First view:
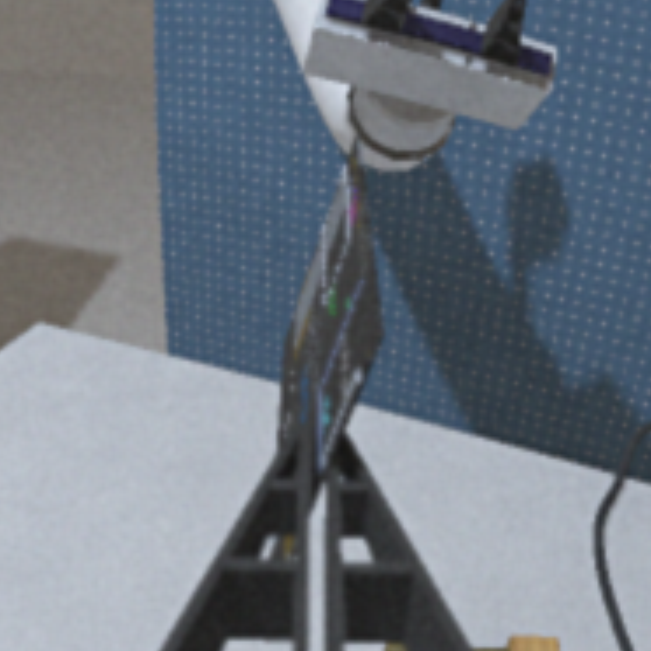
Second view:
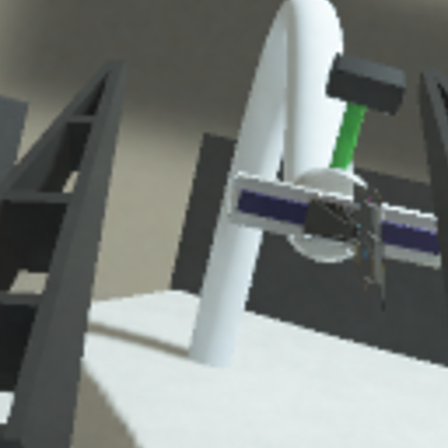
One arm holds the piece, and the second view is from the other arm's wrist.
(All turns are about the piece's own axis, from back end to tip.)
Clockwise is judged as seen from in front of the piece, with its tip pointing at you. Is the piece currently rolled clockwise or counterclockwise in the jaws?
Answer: counterclockwise
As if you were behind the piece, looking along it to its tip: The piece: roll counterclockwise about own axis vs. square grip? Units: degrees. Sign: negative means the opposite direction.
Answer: -15
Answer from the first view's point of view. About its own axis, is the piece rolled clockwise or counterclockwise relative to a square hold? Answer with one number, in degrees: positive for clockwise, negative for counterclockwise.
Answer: 15
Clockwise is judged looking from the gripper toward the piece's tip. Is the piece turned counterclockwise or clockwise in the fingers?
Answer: clockwise
